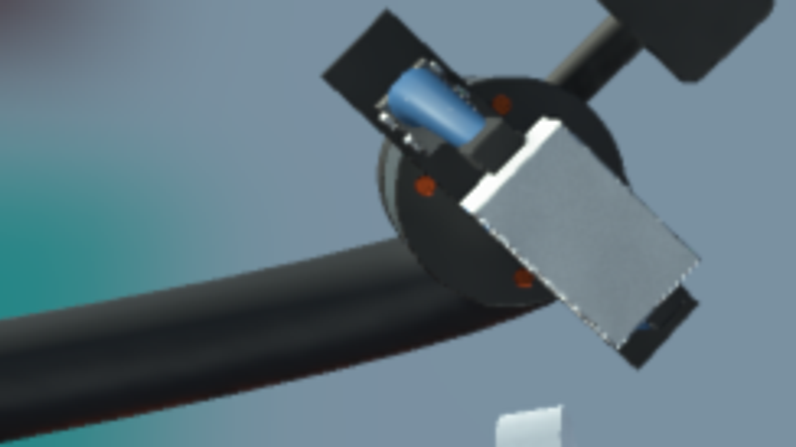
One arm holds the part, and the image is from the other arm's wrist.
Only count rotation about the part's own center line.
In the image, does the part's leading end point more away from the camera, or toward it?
Toward

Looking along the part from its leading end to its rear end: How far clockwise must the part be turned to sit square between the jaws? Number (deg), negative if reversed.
-1

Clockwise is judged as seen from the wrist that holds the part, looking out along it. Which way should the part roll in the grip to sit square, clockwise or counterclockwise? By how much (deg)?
Clockwise, 1°

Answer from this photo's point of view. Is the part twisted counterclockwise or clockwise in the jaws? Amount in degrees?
Clockwise, 1°
